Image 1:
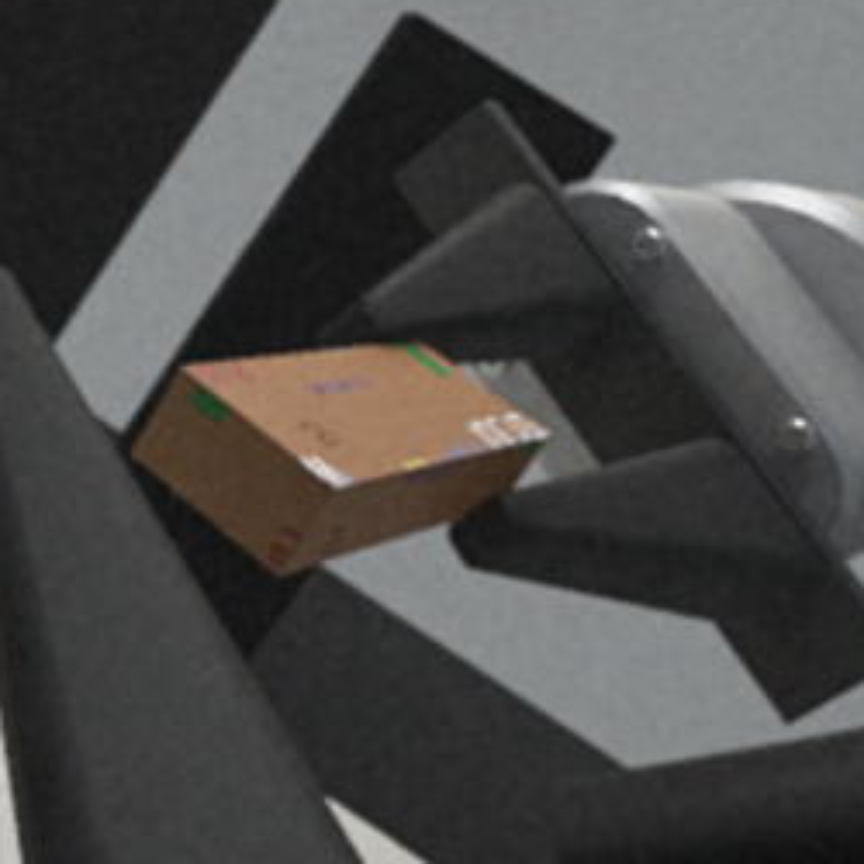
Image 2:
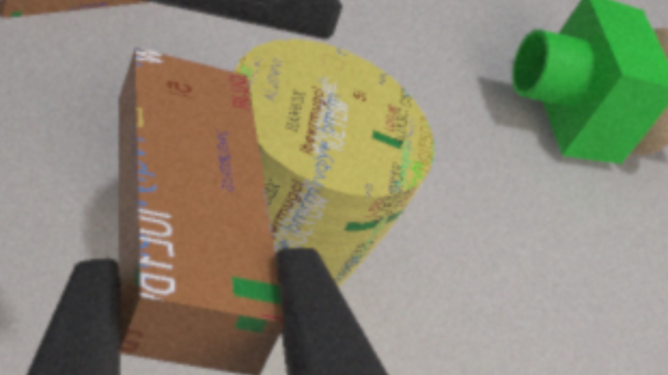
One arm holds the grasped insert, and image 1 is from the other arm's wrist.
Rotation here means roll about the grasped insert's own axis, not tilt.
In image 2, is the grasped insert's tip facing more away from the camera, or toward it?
away

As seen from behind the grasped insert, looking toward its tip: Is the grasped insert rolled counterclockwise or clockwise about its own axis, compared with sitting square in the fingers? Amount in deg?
20 degrees clockwise
